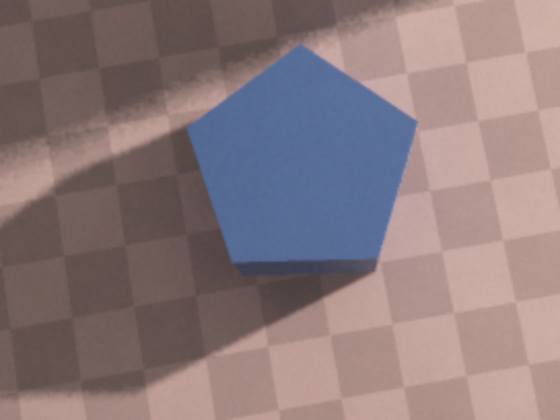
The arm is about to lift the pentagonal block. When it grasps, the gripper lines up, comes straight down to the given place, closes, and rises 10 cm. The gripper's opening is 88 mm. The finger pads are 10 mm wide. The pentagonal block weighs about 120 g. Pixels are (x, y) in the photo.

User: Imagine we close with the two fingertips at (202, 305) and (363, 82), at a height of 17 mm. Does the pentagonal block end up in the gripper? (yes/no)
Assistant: yes
